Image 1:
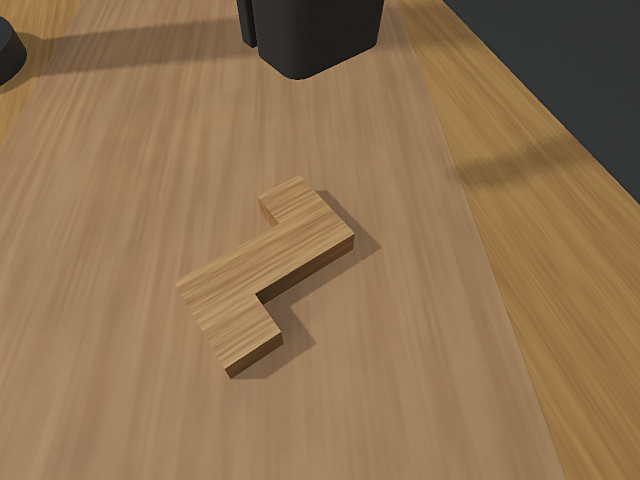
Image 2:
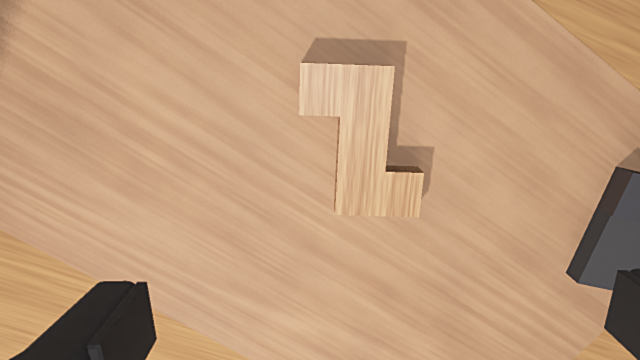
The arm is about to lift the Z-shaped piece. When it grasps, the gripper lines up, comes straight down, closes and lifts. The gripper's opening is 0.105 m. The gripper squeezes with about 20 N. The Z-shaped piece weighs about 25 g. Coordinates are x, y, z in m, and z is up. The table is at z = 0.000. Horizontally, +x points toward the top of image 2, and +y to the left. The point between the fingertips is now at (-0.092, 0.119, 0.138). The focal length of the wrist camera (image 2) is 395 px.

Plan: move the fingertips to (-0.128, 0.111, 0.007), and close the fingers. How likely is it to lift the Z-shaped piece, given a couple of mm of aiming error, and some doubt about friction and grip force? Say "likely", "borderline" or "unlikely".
unlikely

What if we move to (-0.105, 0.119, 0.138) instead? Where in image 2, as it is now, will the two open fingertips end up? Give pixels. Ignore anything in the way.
(162, 358) and (598, 347)

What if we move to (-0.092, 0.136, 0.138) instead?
(78, 310) and (536, 299)

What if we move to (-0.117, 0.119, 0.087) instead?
(214, 285) and (497, 278)

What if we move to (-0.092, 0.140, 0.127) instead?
(88, 284) and (499, 274)
